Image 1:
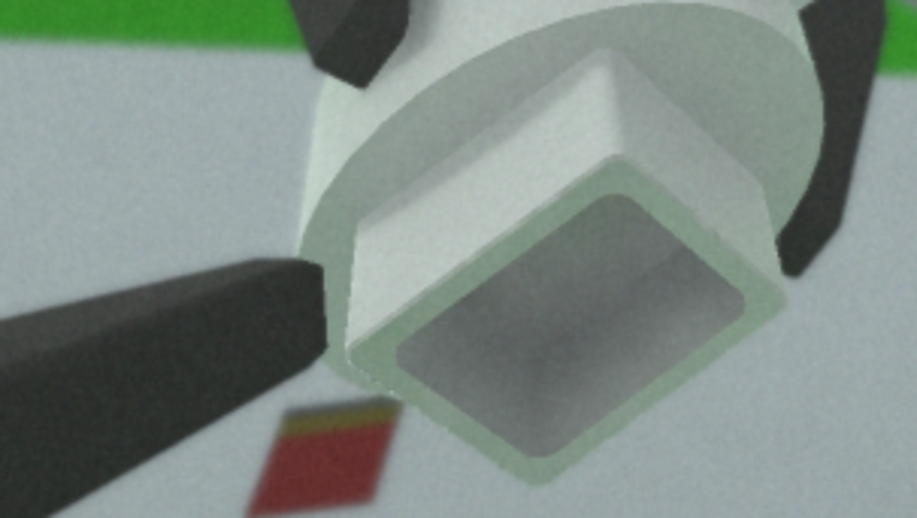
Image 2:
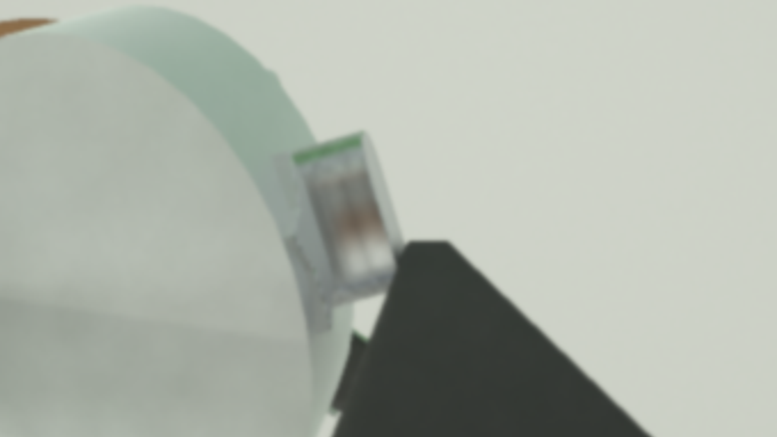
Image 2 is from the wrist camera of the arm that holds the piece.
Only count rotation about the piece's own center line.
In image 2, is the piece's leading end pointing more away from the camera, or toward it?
Away
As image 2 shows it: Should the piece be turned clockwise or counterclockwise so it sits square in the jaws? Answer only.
Clockwise
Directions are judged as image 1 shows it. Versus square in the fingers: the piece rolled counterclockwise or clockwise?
Clockwise
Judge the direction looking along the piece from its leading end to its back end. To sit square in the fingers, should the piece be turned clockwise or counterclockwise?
Counterclockwise
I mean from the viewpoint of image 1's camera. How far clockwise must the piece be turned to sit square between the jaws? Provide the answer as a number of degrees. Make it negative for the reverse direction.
-17
